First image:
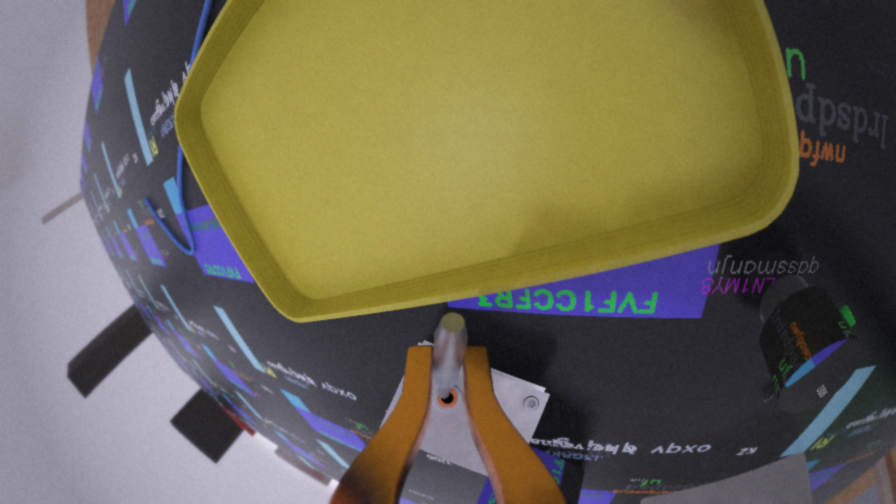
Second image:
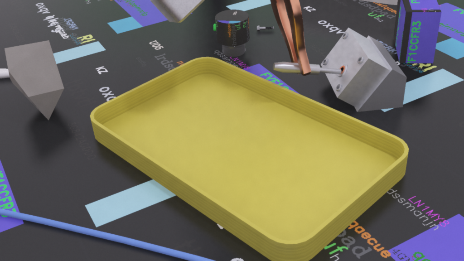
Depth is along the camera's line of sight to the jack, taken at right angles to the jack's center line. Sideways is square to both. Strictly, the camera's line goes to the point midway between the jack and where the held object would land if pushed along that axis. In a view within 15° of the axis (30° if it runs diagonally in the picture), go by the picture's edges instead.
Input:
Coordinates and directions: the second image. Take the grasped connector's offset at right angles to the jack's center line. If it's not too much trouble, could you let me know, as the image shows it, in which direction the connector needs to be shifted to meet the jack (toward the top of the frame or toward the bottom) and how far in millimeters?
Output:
Toward the top of the frame, 1.4 mm

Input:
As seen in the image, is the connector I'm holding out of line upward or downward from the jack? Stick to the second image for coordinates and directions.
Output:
downward

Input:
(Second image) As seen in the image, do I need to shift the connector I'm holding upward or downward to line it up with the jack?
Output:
upward

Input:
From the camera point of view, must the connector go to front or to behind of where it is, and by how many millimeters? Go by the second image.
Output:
To behind, 1.5 mm

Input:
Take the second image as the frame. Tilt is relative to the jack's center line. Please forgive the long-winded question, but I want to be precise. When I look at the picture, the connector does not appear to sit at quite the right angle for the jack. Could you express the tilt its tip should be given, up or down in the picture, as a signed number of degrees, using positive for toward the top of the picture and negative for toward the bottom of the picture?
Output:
-21.9°

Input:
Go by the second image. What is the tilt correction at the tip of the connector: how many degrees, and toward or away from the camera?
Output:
5.2° away from the camera

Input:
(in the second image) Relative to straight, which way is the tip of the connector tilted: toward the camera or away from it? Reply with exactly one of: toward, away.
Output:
toward

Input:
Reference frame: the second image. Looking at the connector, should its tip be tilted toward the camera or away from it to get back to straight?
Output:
away
